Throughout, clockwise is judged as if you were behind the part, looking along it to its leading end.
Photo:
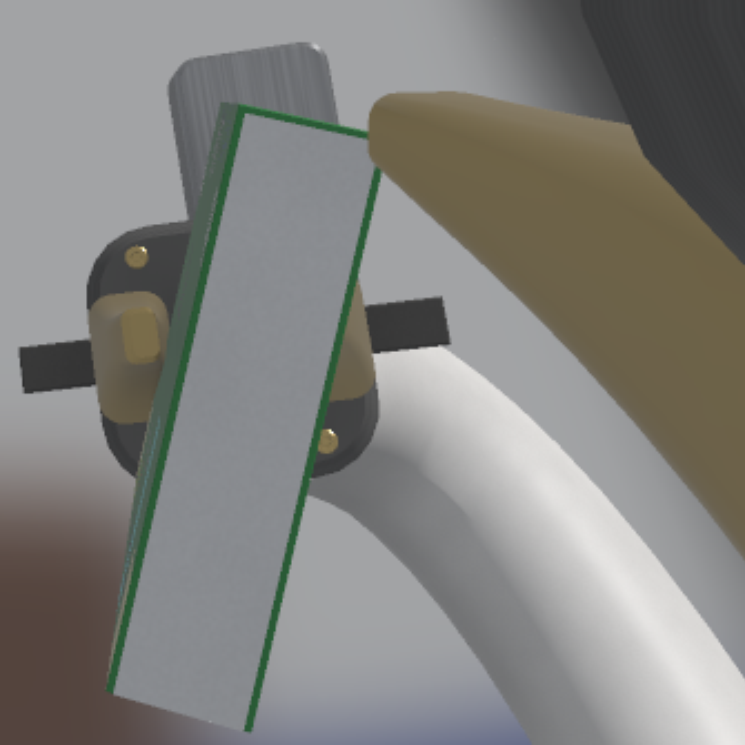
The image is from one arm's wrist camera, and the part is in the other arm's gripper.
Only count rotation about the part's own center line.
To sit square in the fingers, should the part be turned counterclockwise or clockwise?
clockwise
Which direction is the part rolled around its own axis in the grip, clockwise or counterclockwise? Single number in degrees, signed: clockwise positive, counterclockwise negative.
-20.9
